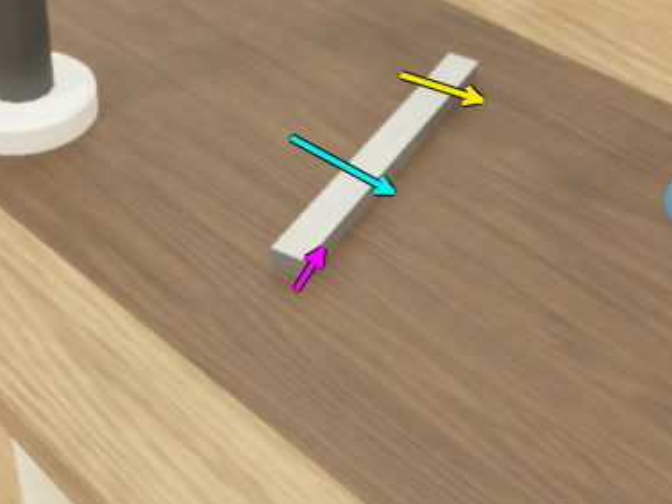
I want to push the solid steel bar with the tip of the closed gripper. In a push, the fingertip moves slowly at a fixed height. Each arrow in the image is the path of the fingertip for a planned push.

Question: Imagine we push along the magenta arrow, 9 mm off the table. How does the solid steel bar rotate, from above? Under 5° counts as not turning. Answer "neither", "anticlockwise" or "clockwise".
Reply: neither

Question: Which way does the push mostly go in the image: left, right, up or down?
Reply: up

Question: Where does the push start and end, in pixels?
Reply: From (296, 288) to (321, 250)
